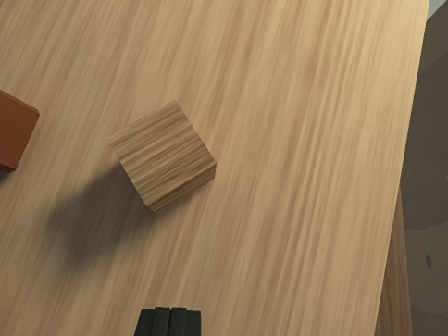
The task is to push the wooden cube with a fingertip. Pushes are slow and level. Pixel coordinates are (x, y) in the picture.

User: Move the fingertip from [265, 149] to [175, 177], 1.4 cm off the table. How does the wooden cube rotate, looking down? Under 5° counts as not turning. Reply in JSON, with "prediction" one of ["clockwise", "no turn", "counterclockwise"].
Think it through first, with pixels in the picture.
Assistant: In the picture, it goes mostly left.
The center of mass is at [165, 160]. Projected to the push's height, it's at [167, 164].
The push's line passes below the center of mass.
Pushing left, below the center of mass, turns it clockwise.
Answer: {"prediction": "clockwise"}
